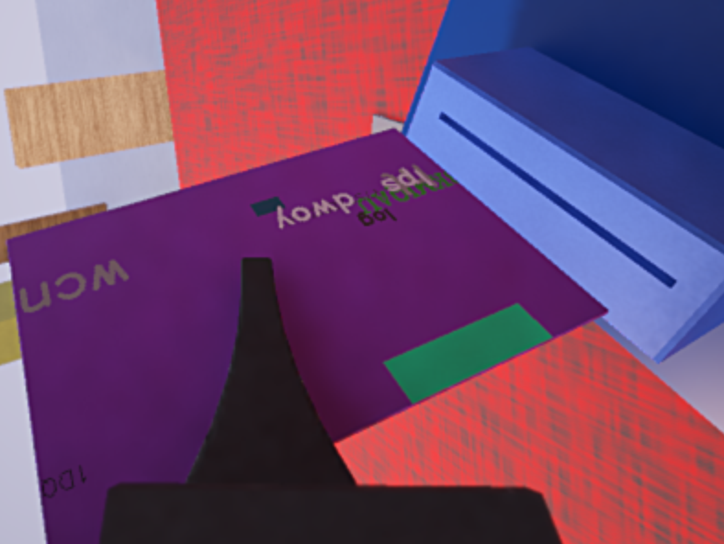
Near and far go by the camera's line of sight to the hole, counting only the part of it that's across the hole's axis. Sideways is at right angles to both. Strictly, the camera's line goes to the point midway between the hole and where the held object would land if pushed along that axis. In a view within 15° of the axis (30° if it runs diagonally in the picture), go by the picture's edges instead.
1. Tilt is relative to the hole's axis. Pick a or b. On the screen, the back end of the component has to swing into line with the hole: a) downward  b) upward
b
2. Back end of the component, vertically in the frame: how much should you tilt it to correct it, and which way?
2°, up
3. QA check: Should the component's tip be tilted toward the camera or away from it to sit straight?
The tip should be tilted 9° away from the camera.
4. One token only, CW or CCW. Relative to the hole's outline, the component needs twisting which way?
CW
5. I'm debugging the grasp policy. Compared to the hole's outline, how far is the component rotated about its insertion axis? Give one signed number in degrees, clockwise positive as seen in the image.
-2°
